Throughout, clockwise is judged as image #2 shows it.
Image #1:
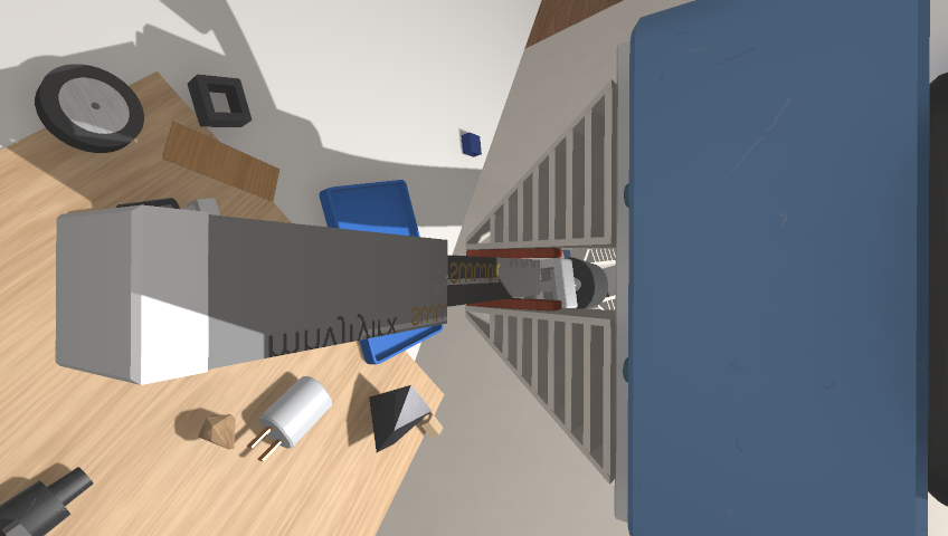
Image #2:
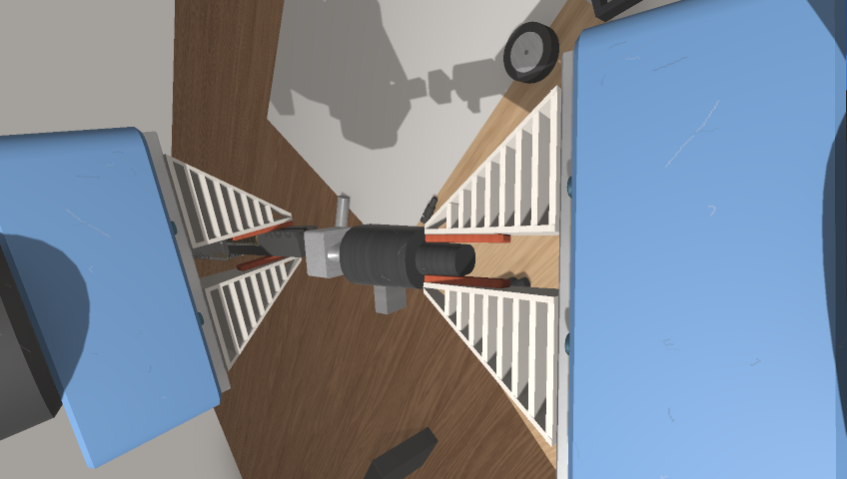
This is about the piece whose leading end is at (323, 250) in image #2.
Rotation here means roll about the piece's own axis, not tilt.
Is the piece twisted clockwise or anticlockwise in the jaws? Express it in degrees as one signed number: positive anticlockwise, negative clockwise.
+9

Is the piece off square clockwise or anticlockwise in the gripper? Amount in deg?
9 deg anticlockwise

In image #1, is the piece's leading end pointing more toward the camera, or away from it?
Toward
